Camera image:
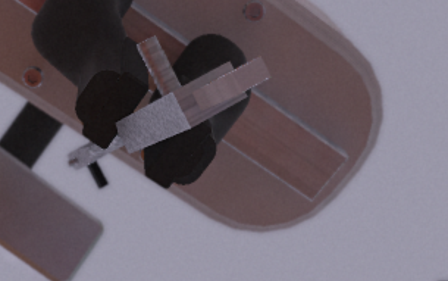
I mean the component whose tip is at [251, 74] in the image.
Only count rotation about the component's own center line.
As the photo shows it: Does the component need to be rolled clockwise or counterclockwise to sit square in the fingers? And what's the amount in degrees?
counterclockwise, 30°

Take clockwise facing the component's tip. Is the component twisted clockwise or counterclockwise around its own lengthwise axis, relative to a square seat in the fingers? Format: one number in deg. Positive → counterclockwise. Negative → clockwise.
-30

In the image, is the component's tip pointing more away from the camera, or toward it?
toward
